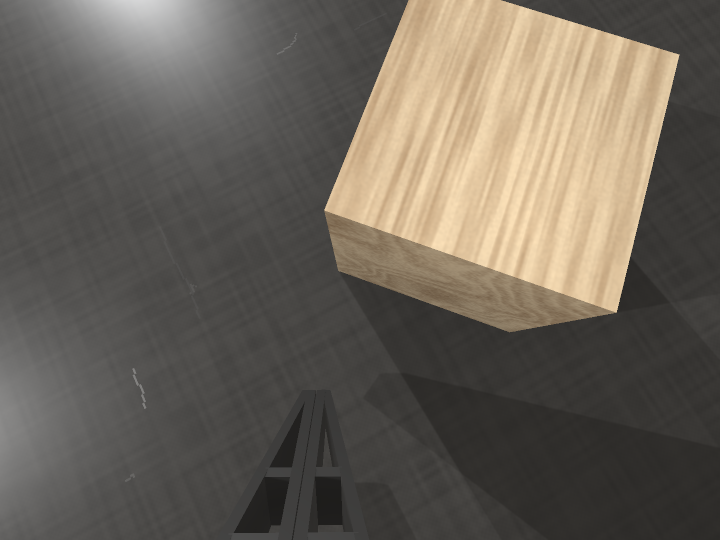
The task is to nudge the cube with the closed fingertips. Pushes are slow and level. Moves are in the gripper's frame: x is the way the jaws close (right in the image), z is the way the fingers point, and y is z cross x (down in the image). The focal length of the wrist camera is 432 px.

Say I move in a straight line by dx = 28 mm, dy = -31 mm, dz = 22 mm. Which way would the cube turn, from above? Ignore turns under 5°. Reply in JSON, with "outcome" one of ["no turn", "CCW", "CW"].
{"outcome": "no turn"}

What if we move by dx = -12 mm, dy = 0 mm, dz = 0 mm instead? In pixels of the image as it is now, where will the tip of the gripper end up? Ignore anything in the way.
[264, 402]
